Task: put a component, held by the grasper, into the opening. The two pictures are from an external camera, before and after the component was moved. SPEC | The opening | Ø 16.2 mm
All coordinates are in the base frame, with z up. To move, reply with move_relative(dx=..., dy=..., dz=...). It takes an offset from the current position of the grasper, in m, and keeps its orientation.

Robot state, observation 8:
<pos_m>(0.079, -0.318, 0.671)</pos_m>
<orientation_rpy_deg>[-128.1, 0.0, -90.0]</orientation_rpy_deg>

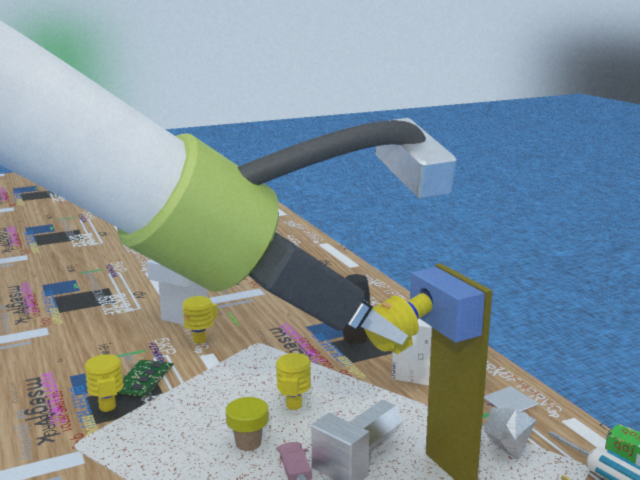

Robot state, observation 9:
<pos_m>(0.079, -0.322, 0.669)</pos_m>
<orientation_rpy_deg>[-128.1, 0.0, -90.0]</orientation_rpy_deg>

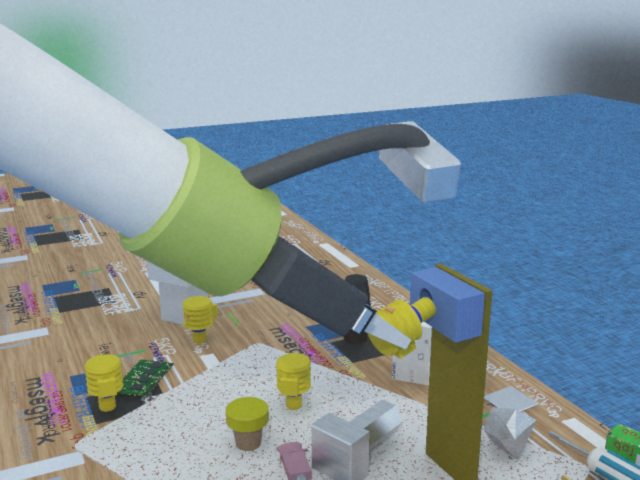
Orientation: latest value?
[-128.1, 0.0, -90.0]
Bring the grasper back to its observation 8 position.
move_relative(dx=0.000, dy=0.004, dz=0.002)
